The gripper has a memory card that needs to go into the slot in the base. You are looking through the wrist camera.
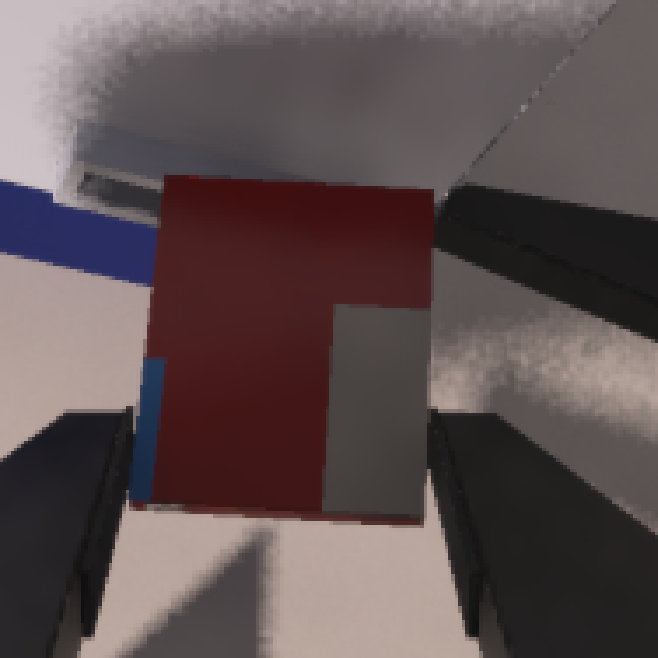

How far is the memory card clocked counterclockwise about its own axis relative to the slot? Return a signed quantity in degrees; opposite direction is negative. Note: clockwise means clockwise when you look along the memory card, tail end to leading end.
21
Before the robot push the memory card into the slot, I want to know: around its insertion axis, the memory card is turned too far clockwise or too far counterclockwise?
Too far counterclockwise
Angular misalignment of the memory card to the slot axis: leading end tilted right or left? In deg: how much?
1° right
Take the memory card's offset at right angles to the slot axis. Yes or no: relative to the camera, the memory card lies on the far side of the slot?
No
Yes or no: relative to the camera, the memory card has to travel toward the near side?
No
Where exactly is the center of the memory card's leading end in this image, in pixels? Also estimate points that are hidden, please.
(299, 186)
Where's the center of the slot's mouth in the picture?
(215, 218)
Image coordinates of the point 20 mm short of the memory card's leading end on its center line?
(285, 384)
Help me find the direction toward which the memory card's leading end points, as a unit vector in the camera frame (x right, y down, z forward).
[0.06, -0.90, 0.43]
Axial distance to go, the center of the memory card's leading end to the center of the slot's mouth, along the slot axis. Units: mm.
1.4 mm
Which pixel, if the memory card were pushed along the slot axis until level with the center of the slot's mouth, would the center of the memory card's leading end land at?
(299, 174)
